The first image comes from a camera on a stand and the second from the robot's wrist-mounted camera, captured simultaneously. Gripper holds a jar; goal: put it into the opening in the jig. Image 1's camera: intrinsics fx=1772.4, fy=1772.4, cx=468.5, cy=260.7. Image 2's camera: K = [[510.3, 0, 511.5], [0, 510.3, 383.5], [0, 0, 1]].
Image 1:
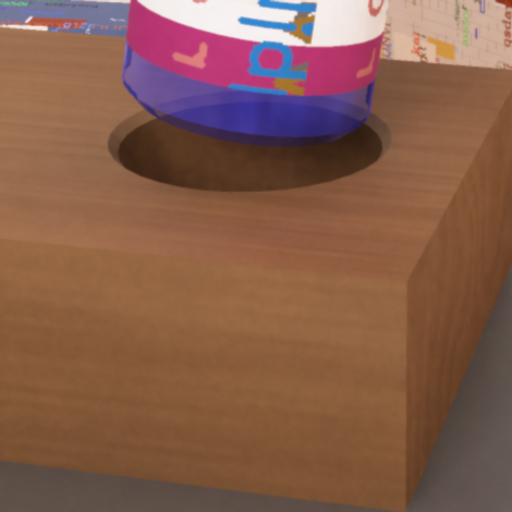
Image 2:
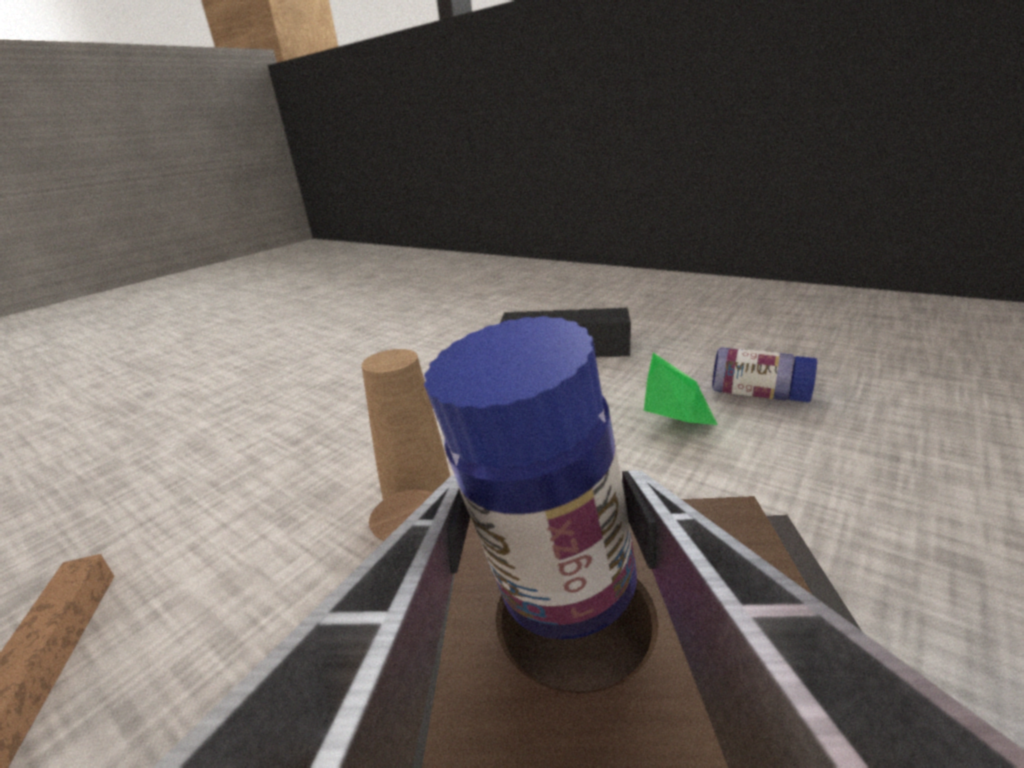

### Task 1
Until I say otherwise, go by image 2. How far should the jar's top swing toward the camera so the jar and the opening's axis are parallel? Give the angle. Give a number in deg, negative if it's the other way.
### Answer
-5
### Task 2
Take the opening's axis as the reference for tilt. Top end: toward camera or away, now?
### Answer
toward
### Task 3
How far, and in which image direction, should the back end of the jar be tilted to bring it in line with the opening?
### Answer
8° to the right
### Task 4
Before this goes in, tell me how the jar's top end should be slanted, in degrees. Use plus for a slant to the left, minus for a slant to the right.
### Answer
-8°
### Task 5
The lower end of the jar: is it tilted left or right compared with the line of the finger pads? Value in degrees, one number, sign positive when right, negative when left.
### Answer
+11
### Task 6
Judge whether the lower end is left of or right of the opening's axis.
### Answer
left
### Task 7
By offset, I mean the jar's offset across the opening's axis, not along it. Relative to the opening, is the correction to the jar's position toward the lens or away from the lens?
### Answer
Toward the lens
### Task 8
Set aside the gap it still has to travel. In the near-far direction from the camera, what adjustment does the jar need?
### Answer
Move it nearer the camera.
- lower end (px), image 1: (245, 108)
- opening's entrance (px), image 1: (250, 137)
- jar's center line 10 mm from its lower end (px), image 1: (256, 31)
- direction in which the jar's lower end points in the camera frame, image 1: [-0.18, 0.91, 0.37]
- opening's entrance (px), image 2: (575, 613)
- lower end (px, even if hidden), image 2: (569, 579)
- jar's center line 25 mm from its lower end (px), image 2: (547, 502)
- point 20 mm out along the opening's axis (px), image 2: (572, 548)
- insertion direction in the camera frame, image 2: [0.09, 0.89, 0.46]
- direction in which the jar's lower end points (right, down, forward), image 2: [0.23, 0.83, 0.51]
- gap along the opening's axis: 0.57 cm
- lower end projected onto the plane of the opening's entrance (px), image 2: (570, 597)
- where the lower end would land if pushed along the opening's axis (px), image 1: (246, 150)
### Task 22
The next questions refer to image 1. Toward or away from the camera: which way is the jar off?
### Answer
Toward the camera
